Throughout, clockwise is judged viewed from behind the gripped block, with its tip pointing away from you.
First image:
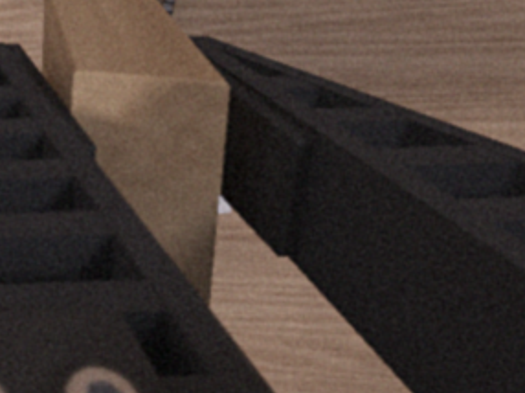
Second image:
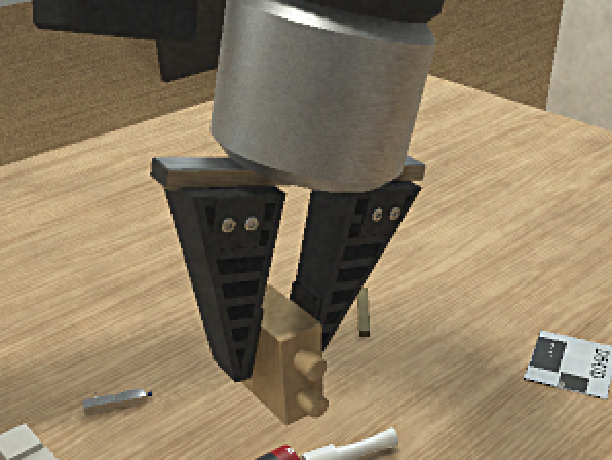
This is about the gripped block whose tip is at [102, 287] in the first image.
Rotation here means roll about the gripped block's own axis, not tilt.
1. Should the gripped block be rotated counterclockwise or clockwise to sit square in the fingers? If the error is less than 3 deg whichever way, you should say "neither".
Counterclockwise

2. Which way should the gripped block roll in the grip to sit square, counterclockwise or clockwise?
Counterclockwise

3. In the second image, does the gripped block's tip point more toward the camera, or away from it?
Toward
